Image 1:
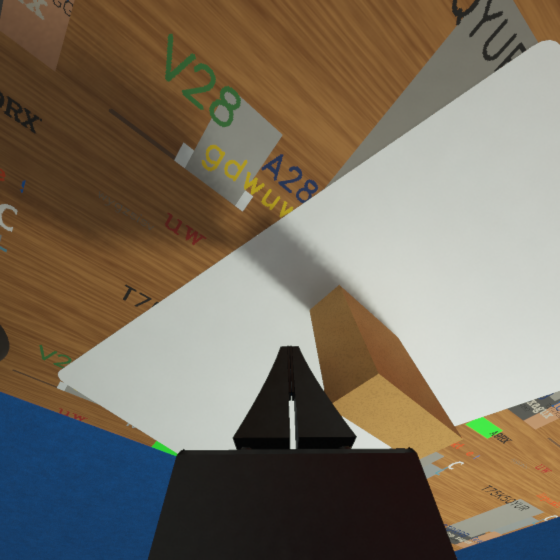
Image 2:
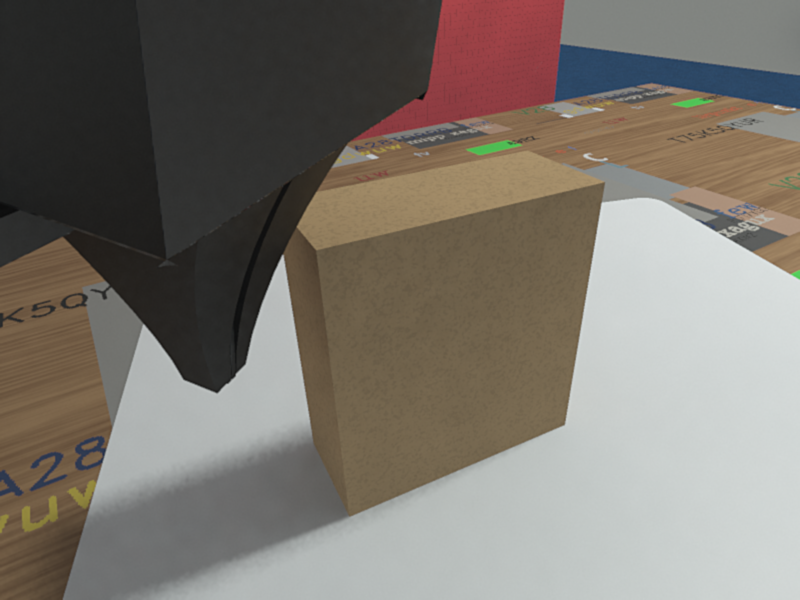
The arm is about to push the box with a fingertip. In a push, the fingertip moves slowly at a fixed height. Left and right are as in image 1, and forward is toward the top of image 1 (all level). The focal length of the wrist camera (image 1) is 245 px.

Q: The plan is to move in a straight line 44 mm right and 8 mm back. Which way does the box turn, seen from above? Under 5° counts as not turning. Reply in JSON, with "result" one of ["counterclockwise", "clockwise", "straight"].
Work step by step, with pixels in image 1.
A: The push goes from (289, 349) to (363, 360).
In image 1, it goes mostly right.
The center of mass is at (372, 363). Projected to the push's height, it's at (382, 387).
The push's line passes above the center of mass.
Pushing right, above the center of mass, turns it clockwise.
Answer: {"result": "clockwise"}
